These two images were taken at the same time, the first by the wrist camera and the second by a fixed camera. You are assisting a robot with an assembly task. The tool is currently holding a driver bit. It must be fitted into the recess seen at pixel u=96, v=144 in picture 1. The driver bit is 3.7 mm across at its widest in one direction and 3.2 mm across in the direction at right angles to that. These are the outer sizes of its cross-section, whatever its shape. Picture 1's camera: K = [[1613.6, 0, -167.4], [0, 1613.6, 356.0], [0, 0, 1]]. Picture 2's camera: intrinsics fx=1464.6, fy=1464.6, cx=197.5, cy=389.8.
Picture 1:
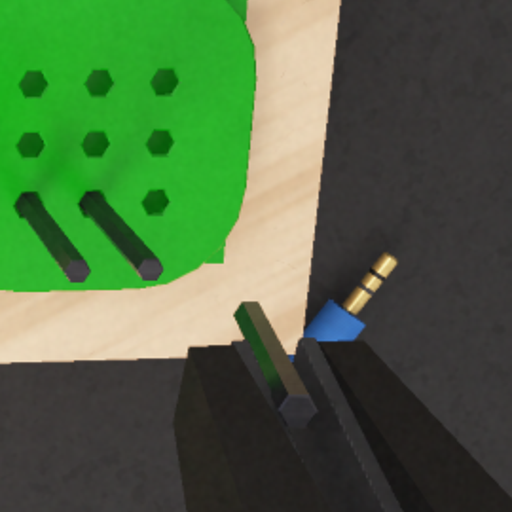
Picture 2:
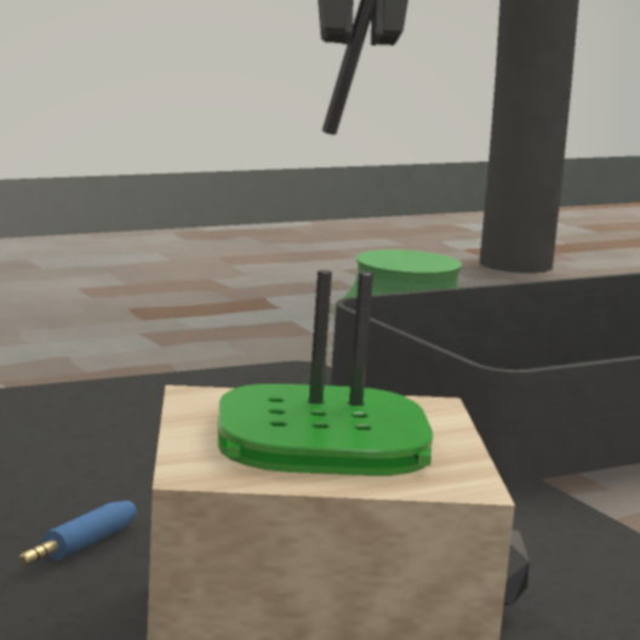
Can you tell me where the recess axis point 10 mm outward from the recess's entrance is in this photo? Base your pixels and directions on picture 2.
(320, 374)
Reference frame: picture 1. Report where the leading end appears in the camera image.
(249, 314)
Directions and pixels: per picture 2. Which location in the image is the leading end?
(328, 133)
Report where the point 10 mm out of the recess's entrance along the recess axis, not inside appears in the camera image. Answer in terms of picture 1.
(112, 160)
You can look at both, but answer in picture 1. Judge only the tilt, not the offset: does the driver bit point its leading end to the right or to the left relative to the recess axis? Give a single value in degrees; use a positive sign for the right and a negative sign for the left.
12
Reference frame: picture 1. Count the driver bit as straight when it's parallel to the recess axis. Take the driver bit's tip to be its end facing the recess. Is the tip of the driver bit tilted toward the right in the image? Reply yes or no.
yes
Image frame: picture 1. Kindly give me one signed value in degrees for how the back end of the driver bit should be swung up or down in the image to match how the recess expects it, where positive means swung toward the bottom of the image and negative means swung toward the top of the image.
+6°
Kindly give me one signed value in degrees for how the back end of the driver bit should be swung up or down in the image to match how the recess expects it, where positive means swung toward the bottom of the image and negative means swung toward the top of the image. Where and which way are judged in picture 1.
+6°
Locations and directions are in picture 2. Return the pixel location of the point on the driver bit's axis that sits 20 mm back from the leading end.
(353, 49)
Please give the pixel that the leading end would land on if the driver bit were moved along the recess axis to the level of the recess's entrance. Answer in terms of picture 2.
(310, 408)
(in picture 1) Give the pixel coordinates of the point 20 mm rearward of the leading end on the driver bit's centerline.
(272, 360)
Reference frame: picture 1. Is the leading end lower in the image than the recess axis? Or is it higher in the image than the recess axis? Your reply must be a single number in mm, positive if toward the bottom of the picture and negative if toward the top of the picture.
3.9
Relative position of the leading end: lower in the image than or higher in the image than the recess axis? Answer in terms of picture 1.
Lower
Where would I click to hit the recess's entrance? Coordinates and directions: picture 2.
(318, 413)
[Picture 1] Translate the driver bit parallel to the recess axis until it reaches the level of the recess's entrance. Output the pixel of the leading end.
(106, 168)
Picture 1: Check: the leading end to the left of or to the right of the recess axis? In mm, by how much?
1.7 mm right
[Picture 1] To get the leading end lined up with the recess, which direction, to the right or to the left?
Left
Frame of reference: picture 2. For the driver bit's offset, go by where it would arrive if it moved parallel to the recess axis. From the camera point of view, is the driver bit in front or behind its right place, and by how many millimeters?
Behind, 3.7 mm
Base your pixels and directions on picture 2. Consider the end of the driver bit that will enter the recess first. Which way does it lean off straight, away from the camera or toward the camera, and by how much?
Away from the camera, 5°
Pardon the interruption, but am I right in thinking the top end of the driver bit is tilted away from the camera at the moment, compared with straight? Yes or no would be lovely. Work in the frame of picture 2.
No
